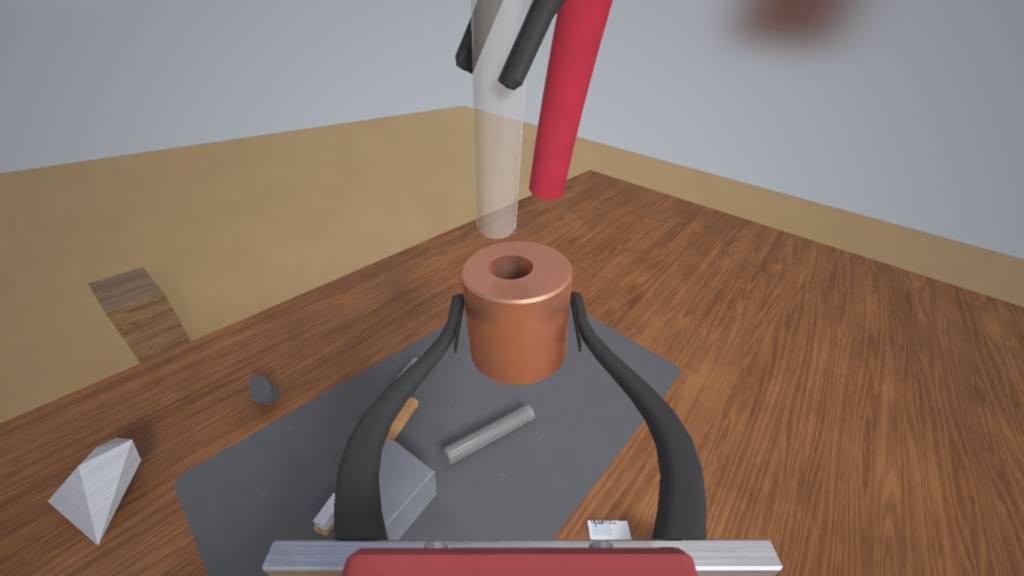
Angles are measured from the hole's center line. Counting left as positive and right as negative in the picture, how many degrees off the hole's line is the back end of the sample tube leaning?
-4°

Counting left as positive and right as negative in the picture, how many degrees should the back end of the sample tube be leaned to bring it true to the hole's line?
4°

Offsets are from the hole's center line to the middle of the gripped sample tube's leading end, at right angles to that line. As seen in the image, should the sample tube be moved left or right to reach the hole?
Right

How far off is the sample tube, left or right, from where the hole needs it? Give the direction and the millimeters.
5.1 mm left

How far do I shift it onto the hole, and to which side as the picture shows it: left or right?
5.1 mm to the right

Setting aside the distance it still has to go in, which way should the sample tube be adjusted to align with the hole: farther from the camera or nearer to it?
Farther

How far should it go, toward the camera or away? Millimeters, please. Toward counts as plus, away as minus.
-3.5 mm

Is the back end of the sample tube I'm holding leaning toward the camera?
Yes.
